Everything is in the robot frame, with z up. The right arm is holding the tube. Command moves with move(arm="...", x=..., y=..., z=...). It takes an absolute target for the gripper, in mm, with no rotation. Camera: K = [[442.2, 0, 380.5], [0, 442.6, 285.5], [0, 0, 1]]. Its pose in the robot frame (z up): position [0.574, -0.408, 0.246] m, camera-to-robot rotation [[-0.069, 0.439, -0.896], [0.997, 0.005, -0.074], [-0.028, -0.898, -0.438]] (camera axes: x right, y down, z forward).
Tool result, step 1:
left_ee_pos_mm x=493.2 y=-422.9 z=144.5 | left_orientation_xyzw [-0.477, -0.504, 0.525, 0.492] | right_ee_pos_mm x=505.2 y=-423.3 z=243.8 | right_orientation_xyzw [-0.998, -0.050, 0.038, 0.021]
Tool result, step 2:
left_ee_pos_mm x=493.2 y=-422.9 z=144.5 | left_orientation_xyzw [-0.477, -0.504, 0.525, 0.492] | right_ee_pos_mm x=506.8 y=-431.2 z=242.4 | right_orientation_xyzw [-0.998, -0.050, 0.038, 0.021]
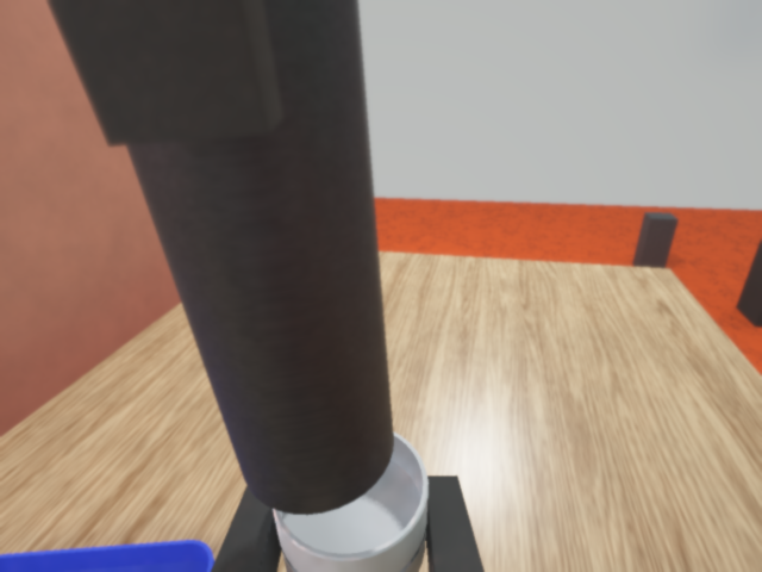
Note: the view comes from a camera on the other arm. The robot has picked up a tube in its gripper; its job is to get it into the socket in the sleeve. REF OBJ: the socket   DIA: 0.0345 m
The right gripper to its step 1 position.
move(arm="right", x=505.2, y=-423.3, z=243.8)

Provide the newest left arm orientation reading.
[-0.477, -0.504, 0.525, 0.492]

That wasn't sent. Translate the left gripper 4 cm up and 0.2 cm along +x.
move(arm="left", x=495.2, y=-422.9, z=184.5)
